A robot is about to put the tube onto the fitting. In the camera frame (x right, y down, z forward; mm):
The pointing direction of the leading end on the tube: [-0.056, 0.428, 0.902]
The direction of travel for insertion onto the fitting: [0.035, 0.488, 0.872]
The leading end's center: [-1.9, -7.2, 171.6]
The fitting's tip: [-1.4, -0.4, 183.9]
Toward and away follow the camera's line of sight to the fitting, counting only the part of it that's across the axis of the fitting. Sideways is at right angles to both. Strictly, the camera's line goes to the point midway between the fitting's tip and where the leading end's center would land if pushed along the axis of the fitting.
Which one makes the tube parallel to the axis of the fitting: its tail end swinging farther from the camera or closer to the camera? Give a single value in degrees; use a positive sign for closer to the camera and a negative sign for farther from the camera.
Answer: -4
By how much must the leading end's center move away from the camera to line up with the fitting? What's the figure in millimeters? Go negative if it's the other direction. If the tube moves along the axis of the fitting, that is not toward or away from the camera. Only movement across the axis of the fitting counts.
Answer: 0.1
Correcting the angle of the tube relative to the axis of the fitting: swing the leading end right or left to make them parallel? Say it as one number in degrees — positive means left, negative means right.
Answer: -5
